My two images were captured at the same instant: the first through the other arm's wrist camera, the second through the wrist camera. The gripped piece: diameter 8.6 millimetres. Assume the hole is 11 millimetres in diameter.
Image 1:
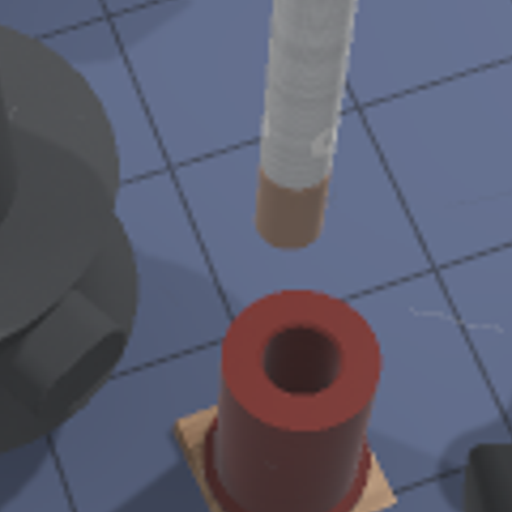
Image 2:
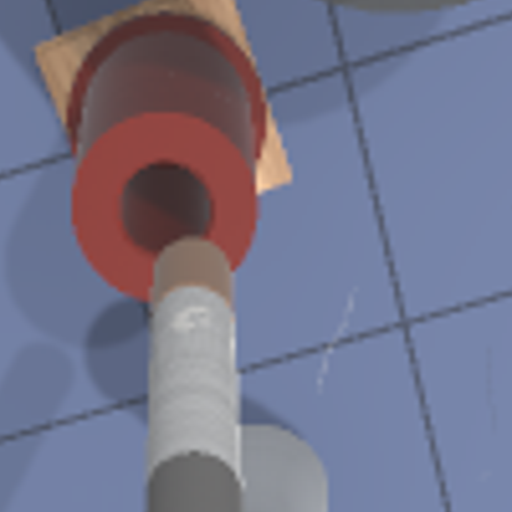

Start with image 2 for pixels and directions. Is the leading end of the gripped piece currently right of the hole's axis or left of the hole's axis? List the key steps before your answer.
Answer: Leading end at (192,274), hole at (164,210)
Gap along the axis ≈ 29.4 mm
Pushed straight in, it lands at (192,180)
Its miss has a component of 27.3 px right
Scale that way ≈ 8.3 px/mm
Offset = 27.3 / 8.3 = 3.3 mm
So: right

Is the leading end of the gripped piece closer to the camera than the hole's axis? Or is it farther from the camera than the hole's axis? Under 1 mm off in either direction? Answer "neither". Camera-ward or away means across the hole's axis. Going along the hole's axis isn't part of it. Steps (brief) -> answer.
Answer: Image 2: leading end at (192,274), hole at (164,210)
Image 1: leading end at (288,225), hole at (301,359)
Let g be the gap along the axis, d the offset away from image 2's camera, and s the offset to the right in image 2
s ≈ 3.3 mm
In image 2 it looks 6.3 mm out along the axis: 0.33 g + 0.94 d - 0.02 s = 6.3
In image 1 it looks 16.4 mm out along the axis: 0.48 g + 0.16 d + 0.86 s = 16.4
Solving: g = 29.4 mm, d = -3.6 mm
So: closer

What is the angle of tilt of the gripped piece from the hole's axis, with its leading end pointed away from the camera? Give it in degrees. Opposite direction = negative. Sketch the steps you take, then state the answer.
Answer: If it were straight, the gripped piece would be seen about 21° from end-on
It's seen about 21° from end-on
Its back end leans 21 - 21 = 0°
So: 0
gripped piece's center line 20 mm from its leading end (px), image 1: (299,129)
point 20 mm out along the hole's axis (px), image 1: (312,285)
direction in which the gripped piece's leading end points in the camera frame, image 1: [-0.03, 0.44, 0.90]
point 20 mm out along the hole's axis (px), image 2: (162,274)
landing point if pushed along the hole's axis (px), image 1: (274,338)

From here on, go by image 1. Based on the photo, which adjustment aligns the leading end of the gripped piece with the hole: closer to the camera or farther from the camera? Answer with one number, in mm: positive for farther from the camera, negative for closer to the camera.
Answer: -2.7
